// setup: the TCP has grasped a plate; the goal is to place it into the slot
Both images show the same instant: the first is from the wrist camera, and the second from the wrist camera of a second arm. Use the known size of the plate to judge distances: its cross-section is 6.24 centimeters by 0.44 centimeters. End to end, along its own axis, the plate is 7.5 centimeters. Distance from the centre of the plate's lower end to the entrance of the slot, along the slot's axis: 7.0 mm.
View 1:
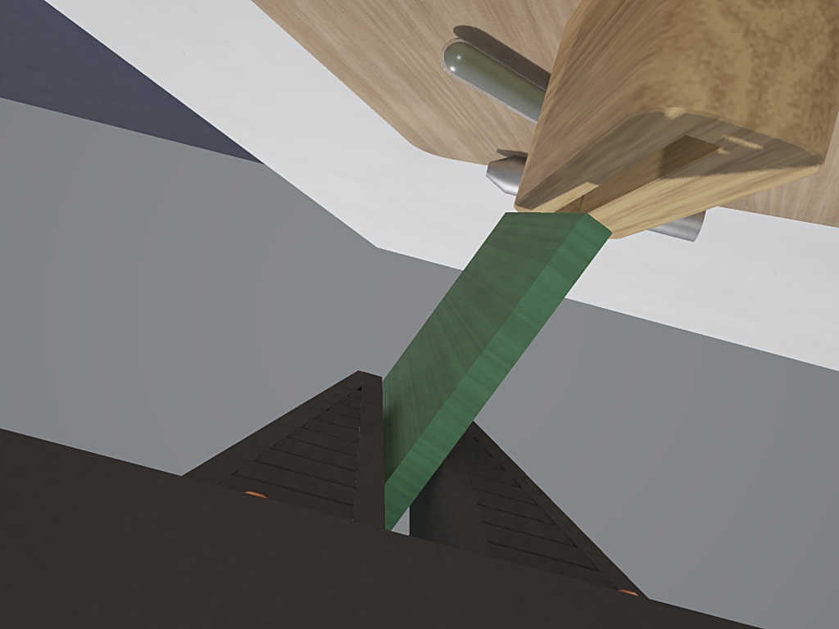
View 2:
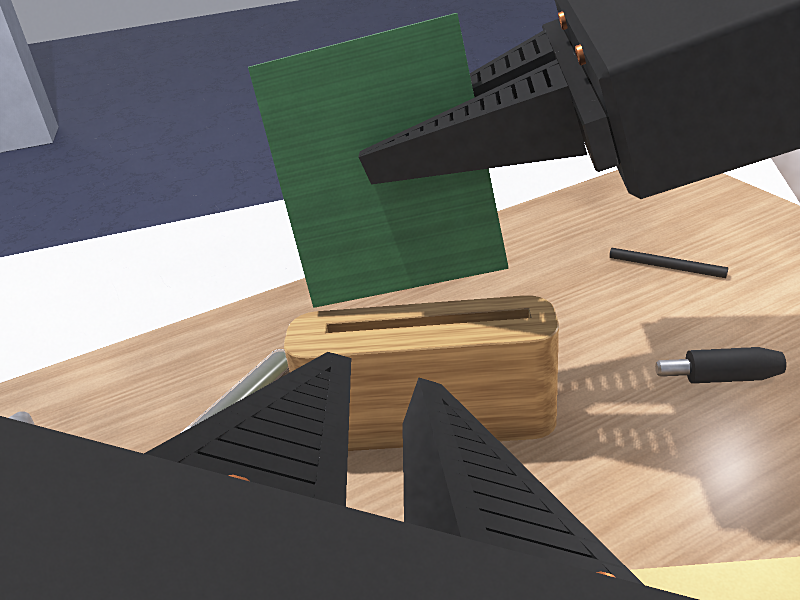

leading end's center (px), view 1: (546, 219)
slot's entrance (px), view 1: (616, 189)
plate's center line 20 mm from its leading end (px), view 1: (475, 316)
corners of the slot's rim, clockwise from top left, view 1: (553, 213), (686, 136), (724, 148), (575, 220)
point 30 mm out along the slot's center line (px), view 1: (566, 368)
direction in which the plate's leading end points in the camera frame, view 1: [0.59, -0.81, -0.08]
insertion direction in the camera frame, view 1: [0.28, -0.96, 0.03]
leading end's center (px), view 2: (409, 287)
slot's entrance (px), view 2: (426, 320)
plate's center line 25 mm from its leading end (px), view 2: (391, 209)
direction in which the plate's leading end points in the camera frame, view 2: [0.23, 0.94, 0.24]
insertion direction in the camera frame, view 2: [0.10, 0.82, 0.56]
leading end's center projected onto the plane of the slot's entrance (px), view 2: (411, 305)
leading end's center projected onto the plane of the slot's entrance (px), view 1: (558, 178)
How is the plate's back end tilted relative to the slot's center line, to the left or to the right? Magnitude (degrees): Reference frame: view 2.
7° left
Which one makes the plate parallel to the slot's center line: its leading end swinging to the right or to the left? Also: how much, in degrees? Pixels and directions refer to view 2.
7° left
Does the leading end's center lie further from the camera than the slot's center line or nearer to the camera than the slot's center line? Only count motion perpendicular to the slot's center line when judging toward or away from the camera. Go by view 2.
further
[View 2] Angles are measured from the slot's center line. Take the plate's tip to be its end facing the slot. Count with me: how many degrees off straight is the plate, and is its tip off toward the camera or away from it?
20 degrees, toward the camera.
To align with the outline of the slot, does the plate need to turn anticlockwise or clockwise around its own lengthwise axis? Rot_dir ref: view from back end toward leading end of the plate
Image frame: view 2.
anticlockwise
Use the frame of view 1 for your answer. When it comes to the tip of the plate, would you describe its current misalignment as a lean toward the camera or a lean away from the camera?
Toward
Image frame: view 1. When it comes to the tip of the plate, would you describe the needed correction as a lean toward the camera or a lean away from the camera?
Away
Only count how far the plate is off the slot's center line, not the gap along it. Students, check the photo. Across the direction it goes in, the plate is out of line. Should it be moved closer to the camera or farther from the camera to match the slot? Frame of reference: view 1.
Closer
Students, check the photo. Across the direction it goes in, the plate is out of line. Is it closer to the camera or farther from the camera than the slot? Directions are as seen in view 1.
Farther
